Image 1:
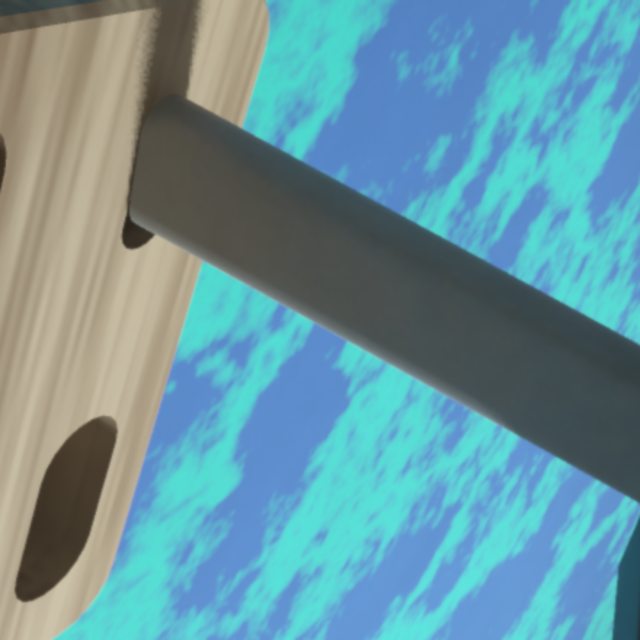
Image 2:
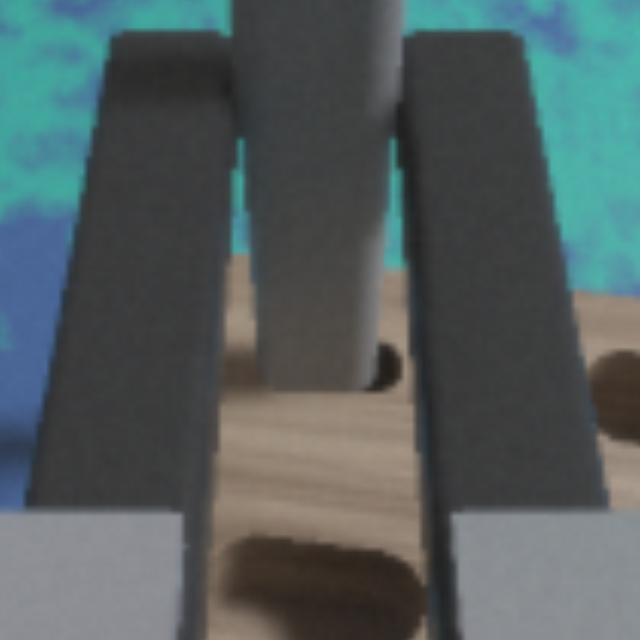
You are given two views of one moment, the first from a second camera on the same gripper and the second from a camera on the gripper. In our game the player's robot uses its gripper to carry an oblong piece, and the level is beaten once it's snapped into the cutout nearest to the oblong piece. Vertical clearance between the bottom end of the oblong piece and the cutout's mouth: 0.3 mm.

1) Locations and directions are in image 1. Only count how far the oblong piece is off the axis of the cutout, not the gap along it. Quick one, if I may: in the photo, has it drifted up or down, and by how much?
Up, 2 mm

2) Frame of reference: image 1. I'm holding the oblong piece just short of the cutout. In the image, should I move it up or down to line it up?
down
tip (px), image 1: (157, 160)
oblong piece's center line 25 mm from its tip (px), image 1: (364, 273)
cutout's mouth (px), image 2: (343, 362)
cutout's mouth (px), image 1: (155, 184)
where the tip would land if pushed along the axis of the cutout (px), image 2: (316, 367)

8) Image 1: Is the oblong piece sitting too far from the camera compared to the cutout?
No

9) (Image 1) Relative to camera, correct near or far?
Far
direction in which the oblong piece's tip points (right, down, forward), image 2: [0.00, 0.54, 0.84]

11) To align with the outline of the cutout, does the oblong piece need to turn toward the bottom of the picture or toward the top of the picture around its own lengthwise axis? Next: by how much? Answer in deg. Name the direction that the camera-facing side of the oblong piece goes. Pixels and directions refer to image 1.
up, 7 degrees

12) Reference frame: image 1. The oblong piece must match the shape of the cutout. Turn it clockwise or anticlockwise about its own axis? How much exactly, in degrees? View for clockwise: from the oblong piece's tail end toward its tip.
clockwise, 7 degrees

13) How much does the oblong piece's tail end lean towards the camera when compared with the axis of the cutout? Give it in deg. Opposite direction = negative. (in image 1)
1
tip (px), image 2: (316, 366)
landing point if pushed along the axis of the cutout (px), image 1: (155, 158)
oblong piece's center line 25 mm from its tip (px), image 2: (316, 288)
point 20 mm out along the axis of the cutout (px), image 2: (349, 300)

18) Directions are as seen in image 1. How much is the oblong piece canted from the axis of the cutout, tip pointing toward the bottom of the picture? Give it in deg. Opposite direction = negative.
1

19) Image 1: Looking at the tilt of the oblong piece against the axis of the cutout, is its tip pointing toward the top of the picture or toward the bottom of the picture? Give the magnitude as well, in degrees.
down, 1 degree

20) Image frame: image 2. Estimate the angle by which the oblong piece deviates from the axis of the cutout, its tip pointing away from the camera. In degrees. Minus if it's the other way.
0

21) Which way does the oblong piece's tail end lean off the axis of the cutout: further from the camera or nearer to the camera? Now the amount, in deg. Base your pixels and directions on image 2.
0 degrees

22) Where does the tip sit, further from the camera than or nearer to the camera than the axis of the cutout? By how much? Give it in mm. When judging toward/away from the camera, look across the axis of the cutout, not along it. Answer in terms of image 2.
nearer, 1 mm

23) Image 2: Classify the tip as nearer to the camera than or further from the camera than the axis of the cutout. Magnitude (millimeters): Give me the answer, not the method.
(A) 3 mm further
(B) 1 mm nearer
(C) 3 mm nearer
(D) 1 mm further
B
